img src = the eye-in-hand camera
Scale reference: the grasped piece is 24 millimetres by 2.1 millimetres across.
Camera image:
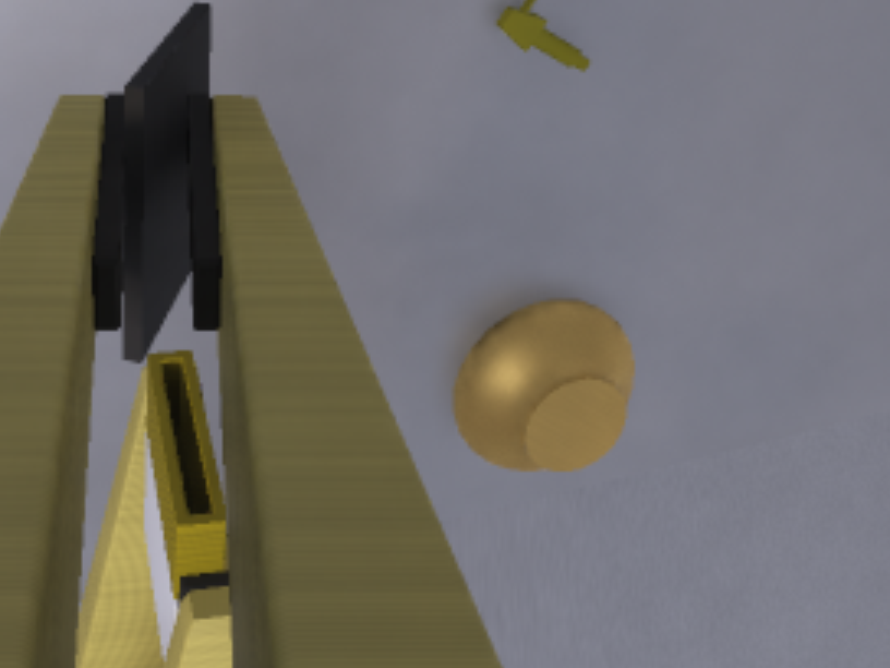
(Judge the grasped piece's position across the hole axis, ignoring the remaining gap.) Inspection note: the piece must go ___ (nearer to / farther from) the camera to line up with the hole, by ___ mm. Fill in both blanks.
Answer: Farther from, 6.4 mm
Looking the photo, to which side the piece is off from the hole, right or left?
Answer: Left
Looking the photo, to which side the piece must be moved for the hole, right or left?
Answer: Right
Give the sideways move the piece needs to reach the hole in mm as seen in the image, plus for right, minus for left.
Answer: +2.8 mm
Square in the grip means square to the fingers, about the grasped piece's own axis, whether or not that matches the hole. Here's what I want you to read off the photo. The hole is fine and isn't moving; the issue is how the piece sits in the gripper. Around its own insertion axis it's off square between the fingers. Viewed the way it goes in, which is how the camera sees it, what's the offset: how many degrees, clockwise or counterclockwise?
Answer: 18 degrees clockwise
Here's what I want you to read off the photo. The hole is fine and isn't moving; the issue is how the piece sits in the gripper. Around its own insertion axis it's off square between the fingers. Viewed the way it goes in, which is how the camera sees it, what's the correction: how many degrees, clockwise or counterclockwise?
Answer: 18 degrees counterclockwise
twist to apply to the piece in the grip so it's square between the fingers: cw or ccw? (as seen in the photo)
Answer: ccw
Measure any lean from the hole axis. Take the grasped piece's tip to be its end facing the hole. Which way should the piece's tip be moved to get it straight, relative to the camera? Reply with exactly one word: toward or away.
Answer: away
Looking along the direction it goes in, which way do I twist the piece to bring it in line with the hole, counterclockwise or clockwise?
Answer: Twist it 26° counterclockwise.
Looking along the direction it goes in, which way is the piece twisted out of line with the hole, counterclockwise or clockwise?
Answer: It's twisted 26° clockwise out of line.
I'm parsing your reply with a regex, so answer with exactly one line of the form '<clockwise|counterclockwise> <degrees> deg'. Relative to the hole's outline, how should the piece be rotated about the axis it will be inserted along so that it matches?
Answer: counterclockwise 26 deg
